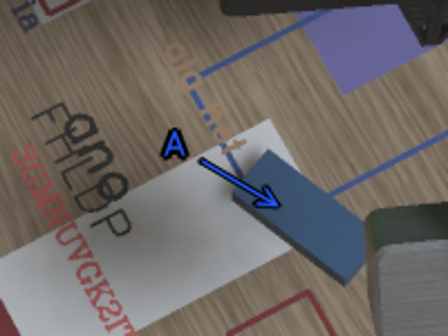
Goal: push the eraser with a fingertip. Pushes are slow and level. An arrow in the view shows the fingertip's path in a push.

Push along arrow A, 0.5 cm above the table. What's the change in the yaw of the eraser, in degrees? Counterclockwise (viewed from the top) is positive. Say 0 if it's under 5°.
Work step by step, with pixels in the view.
The push goes from (201, 161) to (276, 205).
In the view, it goes mostly right.
The center of mass is at (306, 218).
The push's line passes through the center of mass.
Pushing right, through the center of mass, slides it with almost no turn.
Answer: 0
